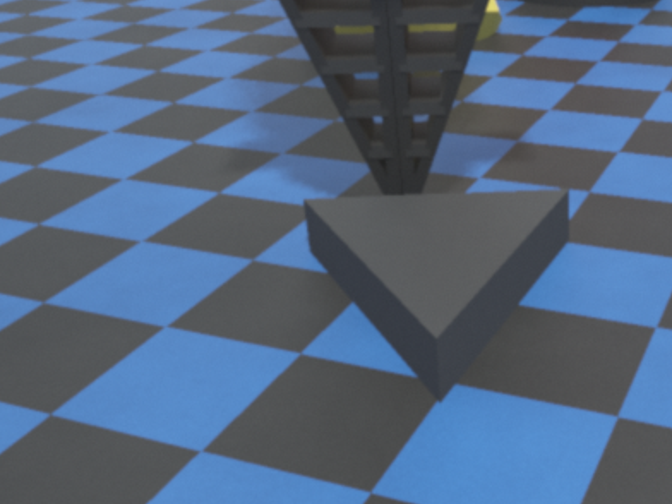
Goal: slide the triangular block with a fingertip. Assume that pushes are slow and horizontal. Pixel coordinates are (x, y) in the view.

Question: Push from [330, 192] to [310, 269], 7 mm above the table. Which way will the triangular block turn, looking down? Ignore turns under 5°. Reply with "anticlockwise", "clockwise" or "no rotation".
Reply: anticlockwise
